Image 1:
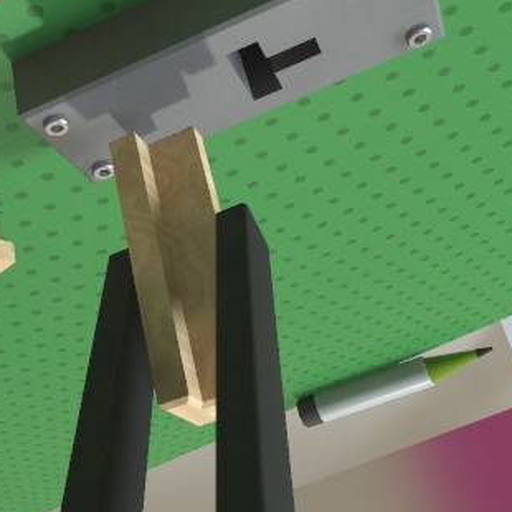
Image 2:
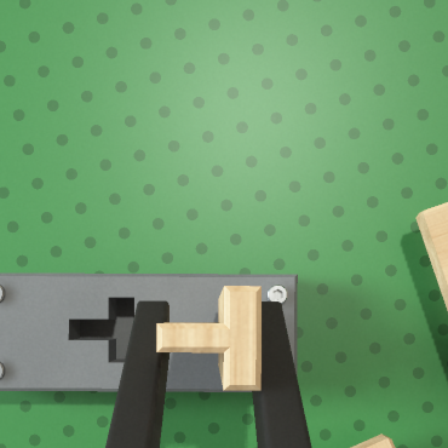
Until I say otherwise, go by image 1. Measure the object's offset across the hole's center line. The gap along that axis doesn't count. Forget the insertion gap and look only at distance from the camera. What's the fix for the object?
Move it toward the camera.

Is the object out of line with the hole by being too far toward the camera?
No

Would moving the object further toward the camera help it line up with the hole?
Yes

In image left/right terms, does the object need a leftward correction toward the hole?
No

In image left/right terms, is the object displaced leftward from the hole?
Yes

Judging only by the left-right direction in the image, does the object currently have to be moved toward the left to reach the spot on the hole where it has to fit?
No
